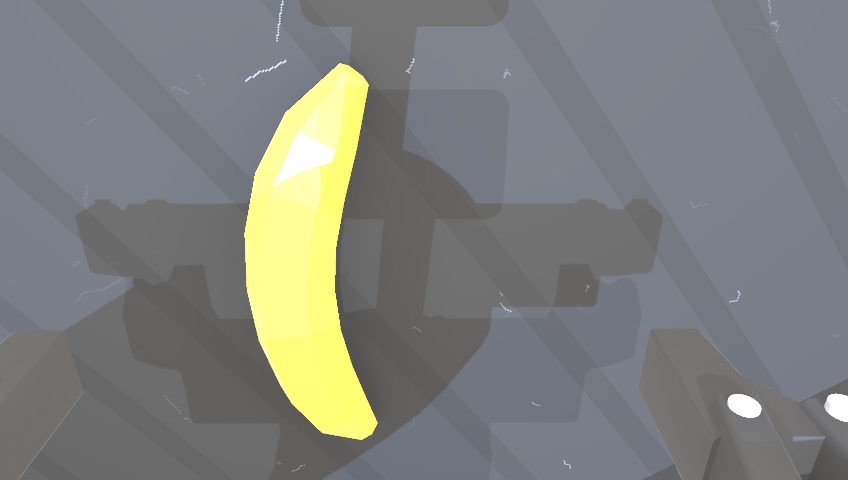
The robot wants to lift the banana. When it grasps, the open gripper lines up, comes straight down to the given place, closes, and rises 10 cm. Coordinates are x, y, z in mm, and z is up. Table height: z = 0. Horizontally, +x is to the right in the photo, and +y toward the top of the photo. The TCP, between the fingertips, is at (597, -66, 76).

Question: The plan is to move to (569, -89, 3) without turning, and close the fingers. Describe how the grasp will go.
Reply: It's held firmly, and lifts cleanly.

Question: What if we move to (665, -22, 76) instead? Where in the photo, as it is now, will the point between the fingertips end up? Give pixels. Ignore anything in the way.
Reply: (776, 137)

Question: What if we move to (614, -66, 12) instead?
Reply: (438, 220)

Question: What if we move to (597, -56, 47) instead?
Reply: (369, 246)

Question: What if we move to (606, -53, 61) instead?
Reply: (411, 266)

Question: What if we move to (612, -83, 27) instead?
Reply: (432, 301)

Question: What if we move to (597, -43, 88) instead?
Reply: (347, 290)
